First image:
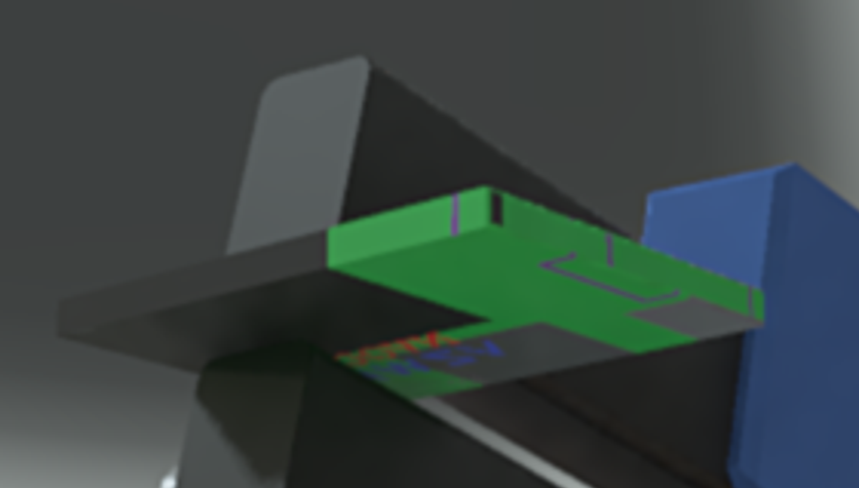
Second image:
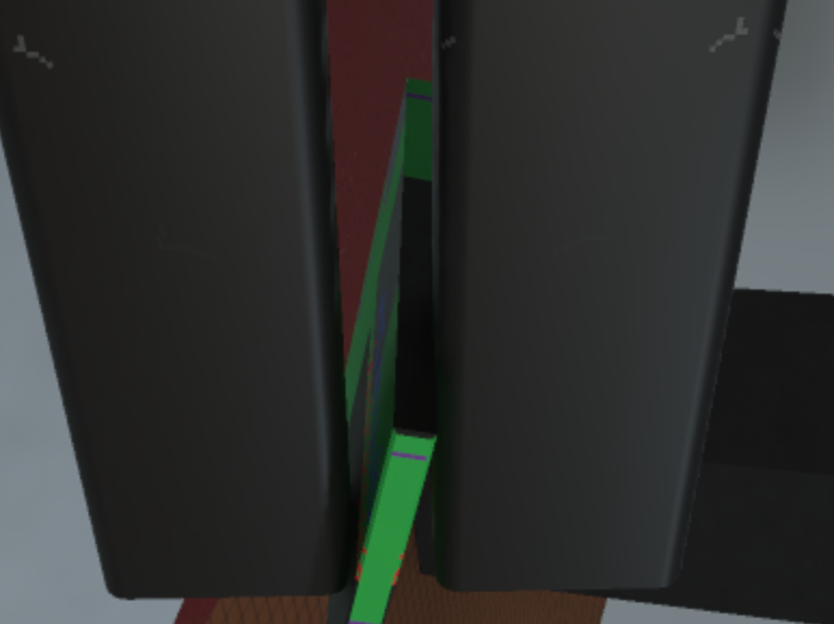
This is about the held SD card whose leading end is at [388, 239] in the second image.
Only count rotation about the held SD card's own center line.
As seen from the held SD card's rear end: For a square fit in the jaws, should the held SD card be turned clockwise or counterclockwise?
Counterclockwise
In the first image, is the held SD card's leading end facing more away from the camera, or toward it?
Toward
